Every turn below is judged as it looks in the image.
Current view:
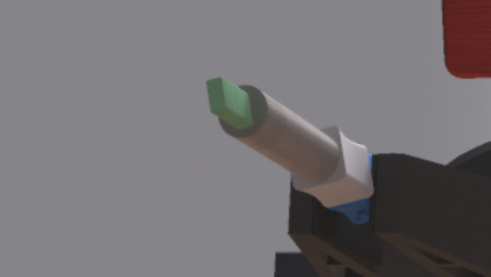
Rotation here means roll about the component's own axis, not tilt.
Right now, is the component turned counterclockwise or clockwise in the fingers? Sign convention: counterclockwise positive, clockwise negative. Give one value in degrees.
13
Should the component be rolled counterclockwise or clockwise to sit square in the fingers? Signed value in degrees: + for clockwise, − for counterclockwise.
13
